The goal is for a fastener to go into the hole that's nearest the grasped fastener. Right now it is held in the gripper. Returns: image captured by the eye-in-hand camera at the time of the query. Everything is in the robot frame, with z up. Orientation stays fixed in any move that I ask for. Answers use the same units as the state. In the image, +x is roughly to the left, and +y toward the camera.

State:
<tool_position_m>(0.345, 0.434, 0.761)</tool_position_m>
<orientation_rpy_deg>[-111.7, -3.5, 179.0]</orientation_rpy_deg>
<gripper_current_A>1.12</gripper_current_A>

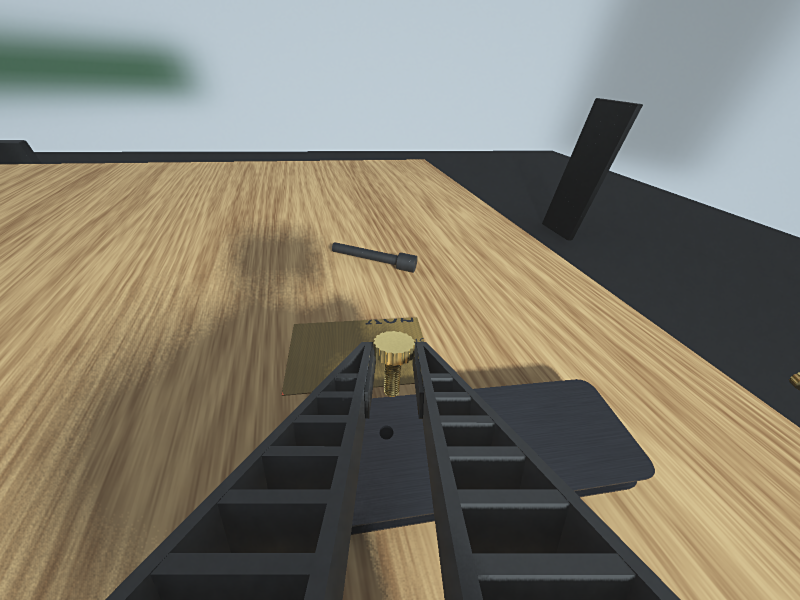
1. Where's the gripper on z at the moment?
0.761 m

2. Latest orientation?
[-111.7, -3.5, 179.0]

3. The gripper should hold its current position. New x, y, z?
(0.345, 0.434, 0.761)

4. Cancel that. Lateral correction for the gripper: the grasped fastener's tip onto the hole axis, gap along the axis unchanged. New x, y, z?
(0.346, 0.435, 0.761)
